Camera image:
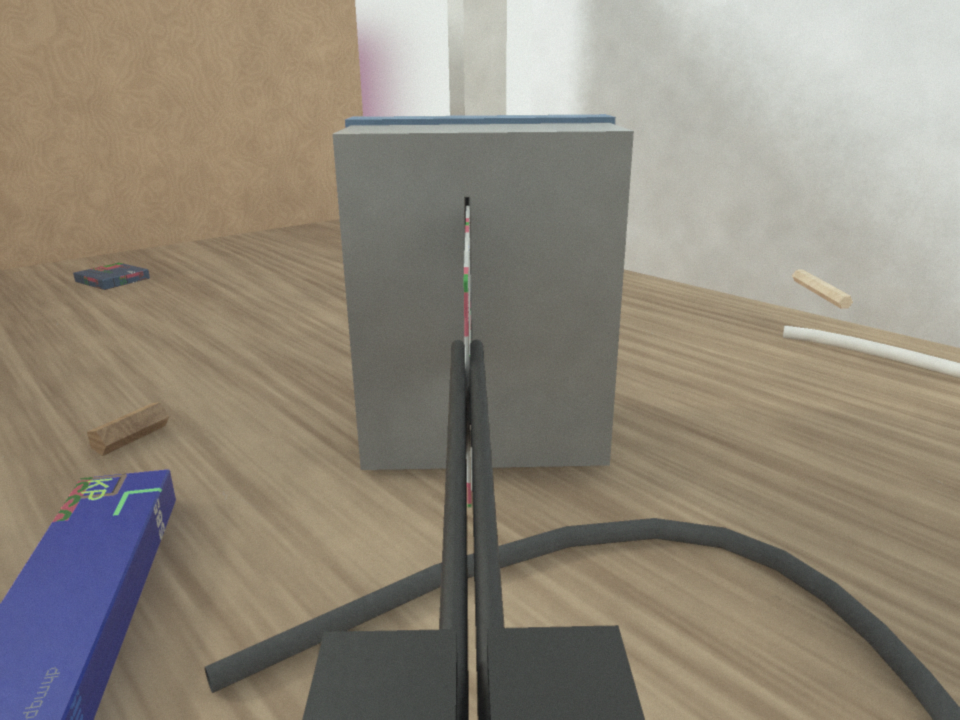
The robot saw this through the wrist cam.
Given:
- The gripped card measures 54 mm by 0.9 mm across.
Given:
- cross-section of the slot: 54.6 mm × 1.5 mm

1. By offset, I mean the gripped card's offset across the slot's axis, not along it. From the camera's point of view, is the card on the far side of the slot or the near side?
The far side
